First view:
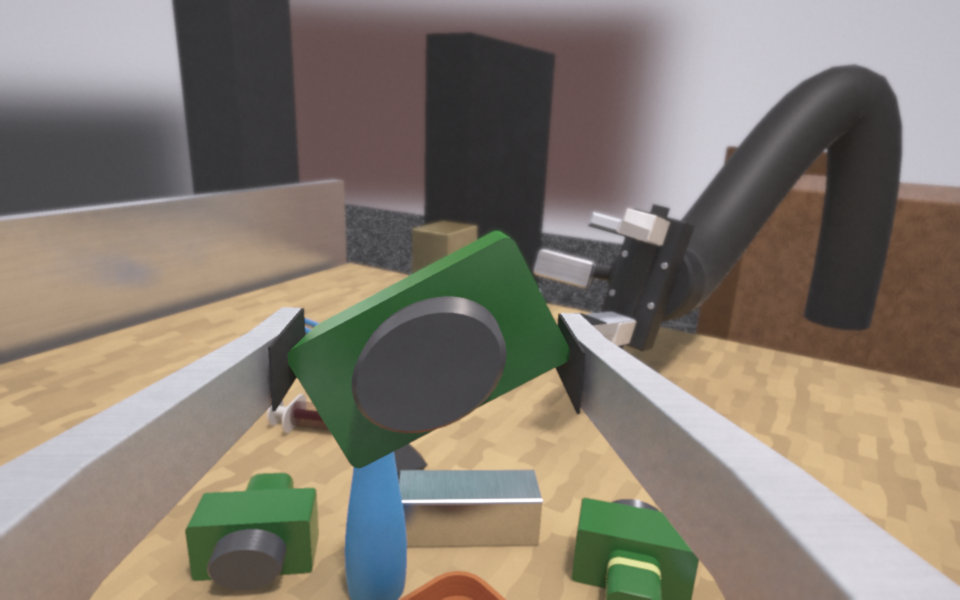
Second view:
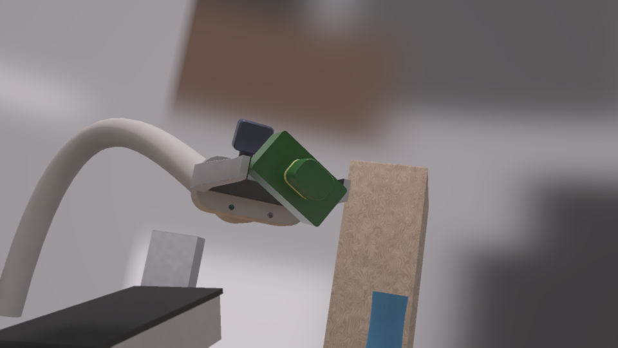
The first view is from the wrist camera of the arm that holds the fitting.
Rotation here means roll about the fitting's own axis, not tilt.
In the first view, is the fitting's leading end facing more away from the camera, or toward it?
away
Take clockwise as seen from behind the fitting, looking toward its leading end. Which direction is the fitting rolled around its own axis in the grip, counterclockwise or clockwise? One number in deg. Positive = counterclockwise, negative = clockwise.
29
